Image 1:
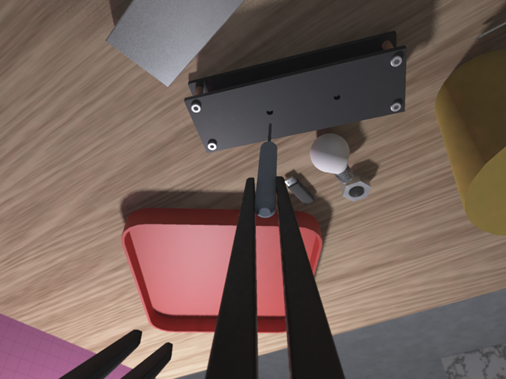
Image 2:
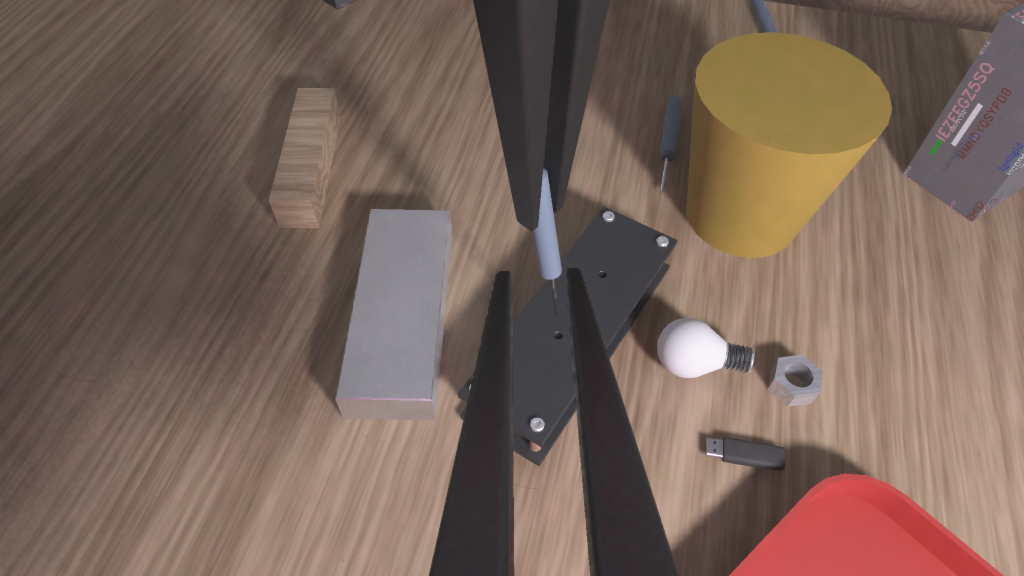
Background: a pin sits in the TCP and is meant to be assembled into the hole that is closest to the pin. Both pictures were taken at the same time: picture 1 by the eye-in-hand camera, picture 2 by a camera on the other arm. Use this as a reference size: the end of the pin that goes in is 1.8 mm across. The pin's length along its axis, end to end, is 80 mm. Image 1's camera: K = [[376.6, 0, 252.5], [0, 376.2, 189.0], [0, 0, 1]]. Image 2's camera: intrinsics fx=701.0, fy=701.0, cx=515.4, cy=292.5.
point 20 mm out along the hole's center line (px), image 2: [561, 308]
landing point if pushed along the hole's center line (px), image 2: [556, 334]
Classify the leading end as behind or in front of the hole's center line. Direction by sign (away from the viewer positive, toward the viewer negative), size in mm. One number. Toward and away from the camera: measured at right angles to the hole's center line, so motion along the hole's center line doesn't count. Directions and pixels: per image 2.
0
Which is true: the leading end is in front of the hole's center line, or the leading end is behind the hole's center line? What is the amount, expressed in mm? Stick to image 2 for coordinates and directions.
0 mm
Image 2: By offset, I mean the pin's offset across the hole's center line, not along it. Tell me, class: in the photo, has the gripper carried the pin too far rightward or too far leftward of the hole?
It has carried it too far leftward.
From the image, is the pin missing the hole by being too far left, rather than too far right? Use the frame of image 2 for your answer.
Yes
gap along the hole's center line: 12 mm
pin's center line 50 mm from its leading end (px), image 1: [267, 171]
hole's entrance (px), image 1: [269, 112]
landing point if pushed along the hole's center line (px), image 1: [269, 110]
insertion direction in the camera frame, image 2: [-0.01, 0.59, 0.81]
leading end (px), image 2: [558, 317]
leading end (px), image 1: [270, 123]
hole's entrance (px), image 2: [558, 335]
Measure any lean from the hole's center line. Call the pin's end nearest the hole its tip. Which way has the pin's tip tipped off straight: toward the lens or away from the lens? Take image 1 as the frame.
Away from the lens, by 9°.
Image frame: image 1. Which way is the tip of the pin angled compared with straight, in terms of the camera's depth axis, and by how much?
Away from the camera, 9°
